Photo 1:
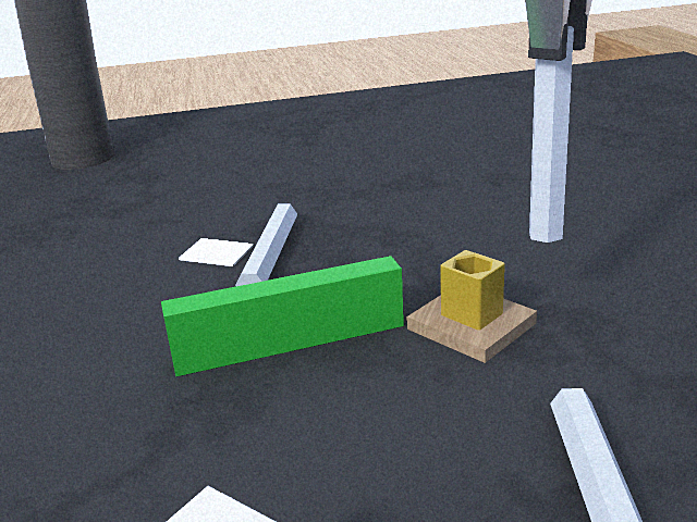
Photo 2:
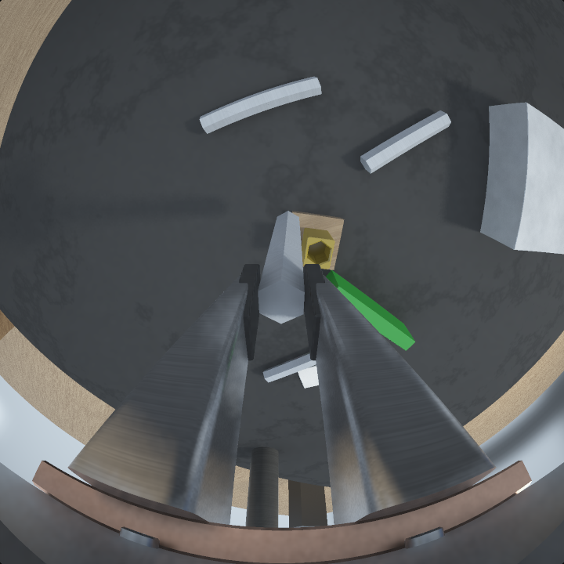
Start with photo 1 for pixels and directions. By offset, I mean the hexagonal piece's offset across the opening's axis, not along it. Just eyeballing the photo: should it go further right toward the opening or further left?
It should go further left.

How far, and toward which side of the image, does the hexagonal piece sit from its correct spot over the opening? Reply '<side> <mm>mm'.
right 37mm

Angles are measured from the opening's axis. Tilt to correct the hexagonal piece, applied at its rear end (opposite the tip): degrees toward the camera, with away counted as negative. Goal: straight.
3°

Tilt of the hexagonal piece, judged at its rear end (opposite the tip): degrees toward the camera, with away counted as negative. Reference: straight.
-3°

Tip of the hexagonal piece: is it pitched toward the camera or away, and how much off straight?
Toward, 3°

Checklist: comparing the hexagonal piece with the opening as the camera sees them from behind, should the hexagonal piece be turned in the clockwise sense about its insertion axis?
Yes

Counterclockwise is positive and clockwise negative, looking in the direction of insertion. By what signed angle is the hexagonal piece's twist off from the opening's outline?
+7°

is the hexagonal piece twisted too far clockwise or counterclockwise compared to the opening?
counterclockwise

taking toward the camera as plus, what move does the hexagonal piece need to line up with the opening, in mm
+11 mm

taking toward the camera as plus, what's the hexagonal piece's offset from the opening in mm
-11 mm

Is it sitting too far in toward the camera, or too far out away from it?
Too far out away from it
